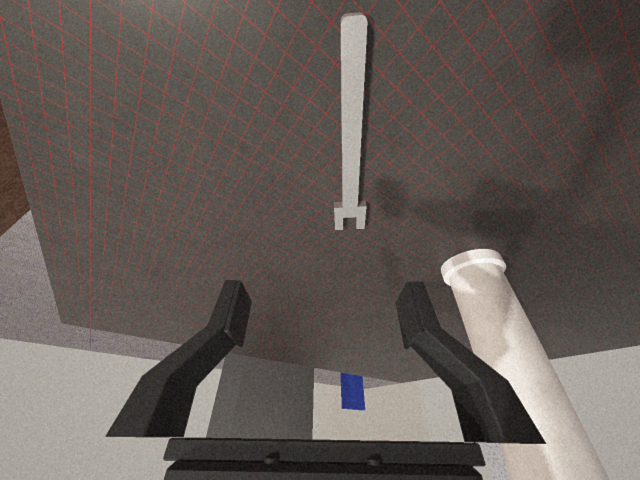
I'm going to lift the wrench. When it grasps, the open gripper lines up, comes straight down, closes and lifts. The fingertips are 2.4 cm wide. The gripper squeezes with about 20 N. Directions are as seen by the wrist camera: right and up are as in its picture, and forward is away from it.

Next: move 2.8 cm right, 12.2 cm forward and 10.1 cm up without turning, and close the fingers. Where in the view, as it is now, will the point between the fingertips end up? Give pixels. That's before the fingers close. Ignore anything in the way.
(348, 169)

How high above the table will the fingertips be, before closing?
0.8 cm

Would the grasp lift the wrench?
Yes.

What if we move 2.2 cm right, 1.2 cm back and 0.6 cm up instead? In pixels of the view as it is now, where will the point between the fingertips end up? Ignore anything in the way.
(369, 285)

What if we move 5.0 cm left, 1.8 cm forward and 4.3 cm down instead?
(240, 356)
